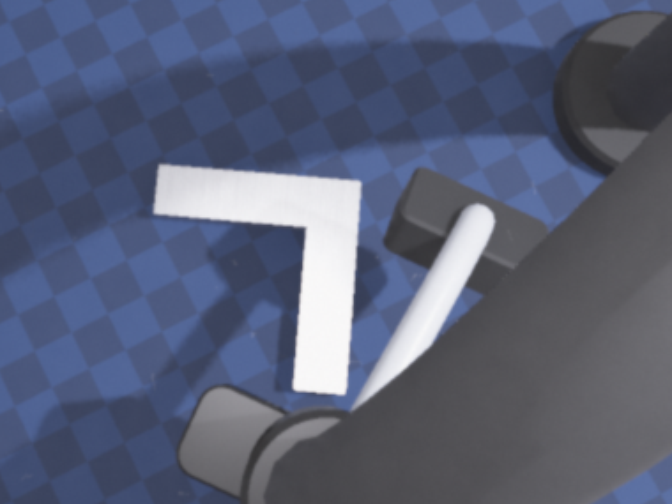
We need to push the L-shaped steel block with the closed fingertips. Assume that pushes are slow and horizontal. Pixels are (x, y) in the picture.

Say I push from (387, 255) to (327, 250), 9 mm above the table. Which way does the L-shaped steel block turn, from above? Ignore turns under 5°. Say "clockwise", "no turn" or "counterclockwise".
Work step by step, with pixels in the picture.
In the picture, it goes mostly left.
The center of mass is at (287, 248).
The push's line passes through the center of mass.
Pushing left, through the center of mass, slides it with almost no turn.
Answer: no turn
